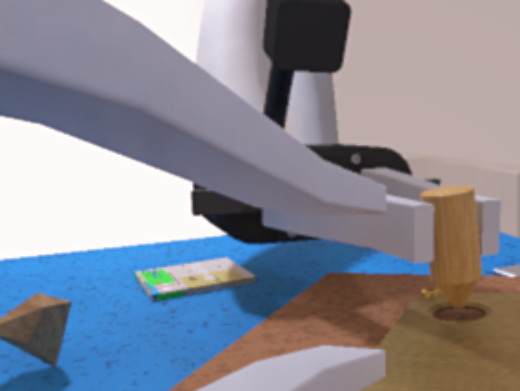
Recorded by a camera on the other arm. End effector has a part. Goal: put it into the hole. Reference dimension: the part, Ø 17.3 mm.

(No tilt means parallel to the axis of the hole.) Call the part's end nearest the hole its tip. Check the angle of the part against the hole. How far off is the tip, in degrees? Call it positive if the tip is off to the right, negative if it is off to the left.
+4°
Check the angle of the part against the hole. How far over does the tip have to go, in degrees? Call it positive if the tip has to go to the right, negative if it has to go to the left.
-4°
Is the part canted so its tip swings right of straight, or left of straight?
Right
